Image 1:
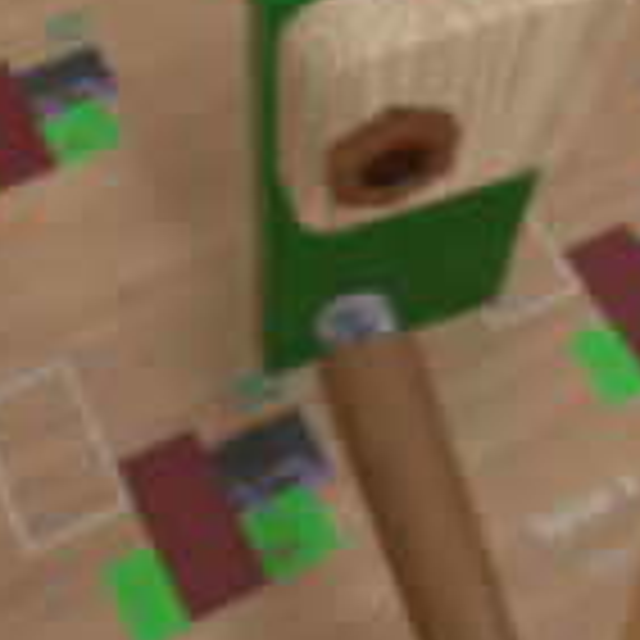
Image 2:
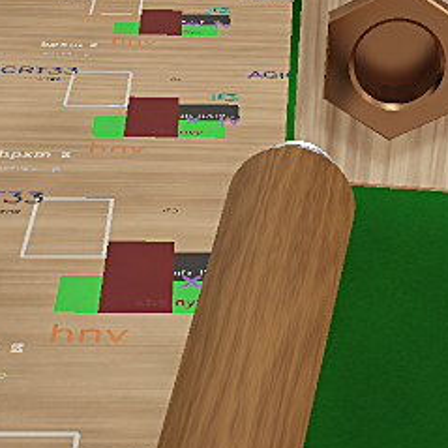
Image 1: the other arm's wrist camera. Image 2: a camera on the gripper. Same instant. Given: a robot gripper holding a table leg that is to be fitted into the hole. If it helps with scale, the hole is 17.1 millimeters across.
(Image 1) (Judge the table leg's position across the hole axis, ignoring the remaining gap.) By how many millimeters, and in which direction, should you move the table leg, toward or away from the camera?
10.5 mm toward the camera
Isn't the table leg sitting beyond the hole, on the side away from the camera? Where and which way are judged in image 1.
Yes
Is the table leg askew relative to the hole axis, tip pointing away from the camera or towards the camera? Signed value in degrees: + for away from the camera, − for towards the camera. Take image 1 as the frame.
0.0
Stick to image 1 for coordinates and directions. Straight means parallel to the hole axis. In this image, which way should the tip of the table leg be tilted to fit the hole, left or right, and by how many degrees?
Left, 3.4 degrees
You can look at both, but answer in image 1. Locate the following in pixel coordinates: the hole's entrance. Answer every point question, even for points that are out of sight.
(396, 170)
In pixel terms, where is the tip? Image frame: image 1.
(351, 312)
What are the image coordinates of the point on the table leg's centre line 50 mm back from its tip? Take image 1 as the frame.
(430, 536)
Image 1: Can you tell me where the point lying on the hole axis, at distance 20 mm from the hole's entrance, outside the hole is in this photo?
(433, 247)
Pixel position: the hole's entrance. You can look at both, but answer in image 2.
(397, 65)
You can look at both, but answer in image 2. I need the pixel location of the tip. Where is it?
(297, 177)
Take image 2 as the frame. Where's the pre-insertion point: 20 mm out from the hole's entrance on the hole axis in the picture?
(400, 102)
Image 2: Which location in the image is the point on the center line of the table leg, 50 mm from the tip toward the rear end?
(261, 323)
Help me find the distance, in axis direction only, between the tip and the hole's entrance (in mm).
21.1 mm
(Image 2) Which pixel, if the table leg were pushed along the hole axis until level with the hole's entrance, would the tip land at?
(302, 133)
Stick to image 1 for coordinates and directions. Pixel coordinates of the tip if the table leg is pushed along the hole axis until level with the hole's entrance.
(316, 231)
